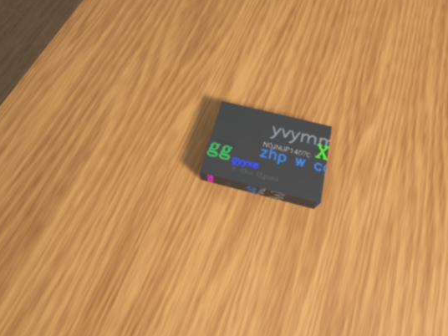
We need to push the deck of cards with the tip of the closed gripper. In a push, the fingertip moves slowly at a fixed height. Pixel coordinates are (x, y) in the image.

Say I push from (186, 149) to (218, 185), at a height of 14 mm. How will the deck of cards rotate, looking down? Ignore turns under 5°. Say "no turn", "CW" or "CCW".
CCW
